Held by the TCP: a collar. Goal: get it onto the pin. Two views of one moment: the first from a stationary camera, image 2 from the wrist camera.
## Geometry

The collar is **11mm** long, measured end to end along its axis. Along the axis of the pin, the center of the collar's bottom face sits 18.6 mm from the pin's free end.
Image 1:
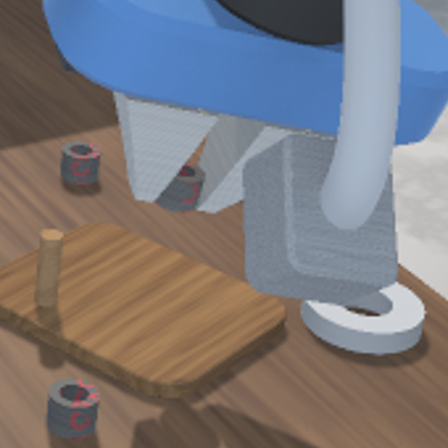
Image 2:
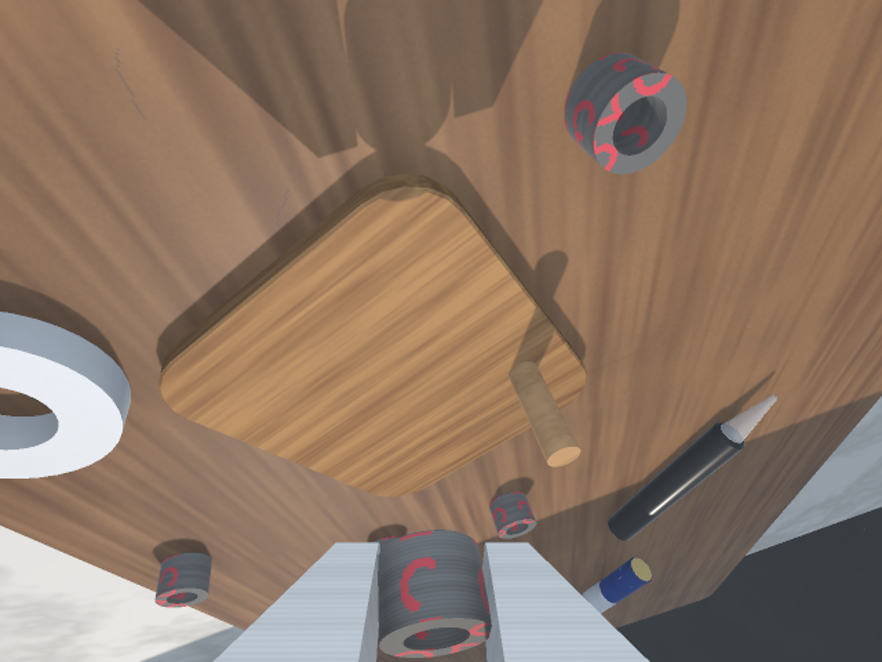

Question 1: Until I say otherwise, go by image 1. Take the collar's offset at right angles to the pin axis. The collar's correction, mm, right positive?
-36.3 mm

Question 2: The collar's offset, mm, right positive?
36.3 mm

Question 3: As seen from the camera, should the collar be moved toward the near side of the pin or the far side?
far

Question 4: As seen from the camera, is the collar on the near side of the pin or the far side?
near
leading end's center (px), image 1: (173, 201)
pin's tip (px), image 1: (51, 234)
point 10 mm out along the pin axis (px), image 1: (54, 206)
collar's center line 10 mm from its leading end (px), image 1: (181, 172)
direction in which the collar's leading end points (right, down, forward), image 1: [-0.18, 0.90, 0.39]
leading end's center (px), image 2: (428, 553)
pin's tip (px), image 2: (563, 456)
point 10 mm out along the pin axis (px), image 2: (585, 501)
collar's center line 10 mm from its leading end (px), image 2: (436, 630)
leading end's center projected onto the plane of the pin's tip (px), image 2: (404, 445)
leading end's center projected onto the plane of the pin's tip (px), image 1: (167, 254)
